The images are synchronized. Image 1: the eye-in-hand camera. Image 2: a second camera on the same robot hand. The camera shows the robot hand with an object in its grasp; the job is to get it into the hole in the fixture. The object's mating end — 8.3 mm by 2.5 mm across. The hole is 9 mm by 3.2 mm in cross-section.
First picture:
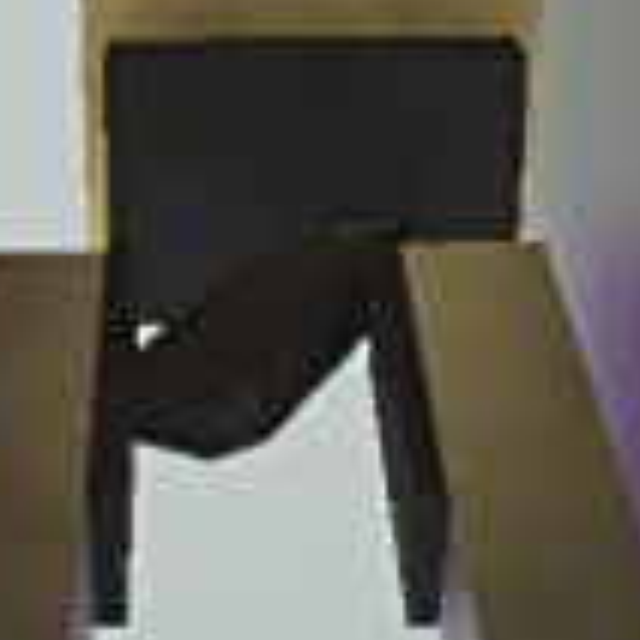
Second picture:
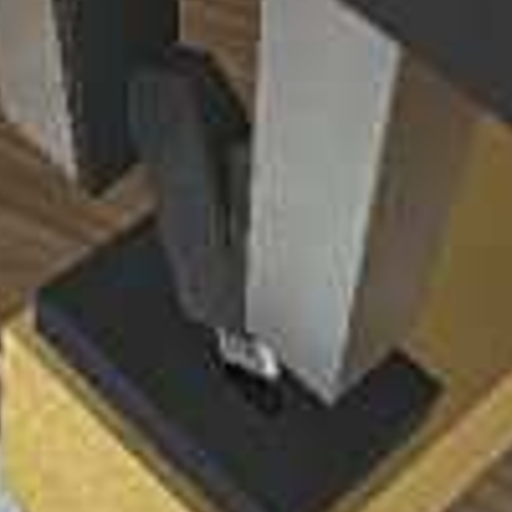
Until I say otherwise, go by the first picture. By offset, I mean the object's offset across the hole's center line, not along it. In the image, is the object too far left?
Yes
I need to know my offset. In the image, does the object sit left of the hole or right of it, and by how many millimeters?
Left of it, 0.9 mm
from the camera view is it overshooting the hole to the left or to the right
to the left
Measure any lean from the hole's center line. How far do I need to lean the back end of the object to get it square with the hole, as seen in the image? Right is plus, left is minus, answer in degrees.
27°
